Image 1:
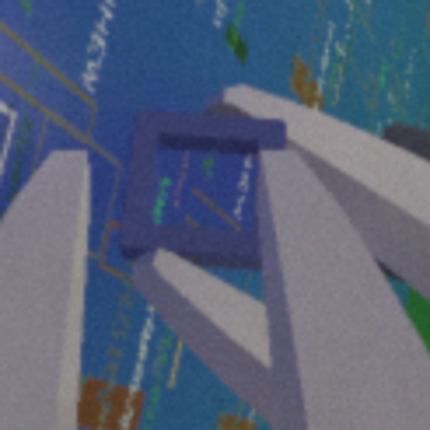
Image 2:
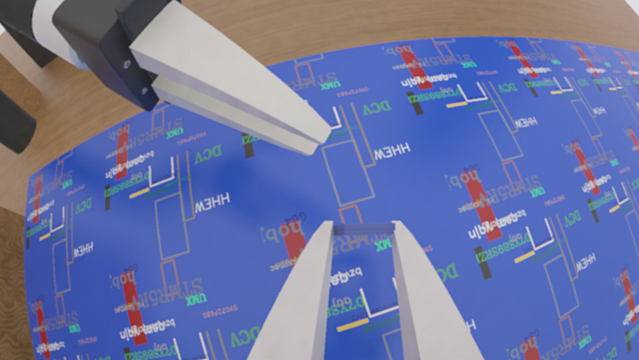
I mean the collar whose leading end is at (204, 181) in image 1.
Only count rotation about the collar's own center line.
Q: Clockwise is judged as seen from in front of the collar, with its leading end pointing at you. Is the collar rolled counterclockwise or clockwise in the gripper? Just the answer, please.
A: Counterclockwise
